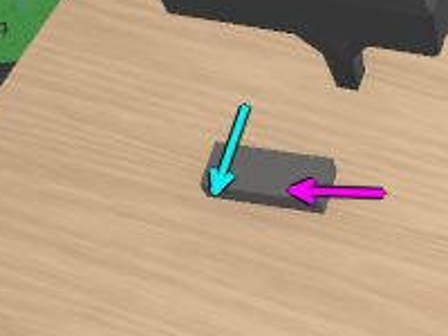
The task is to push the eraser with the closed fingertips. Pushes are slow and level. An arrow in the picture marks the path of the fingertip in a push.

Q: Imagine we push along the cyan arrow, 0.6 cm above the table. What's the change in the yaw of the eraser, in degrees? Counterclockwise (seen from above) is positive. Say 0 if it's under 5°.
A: 42
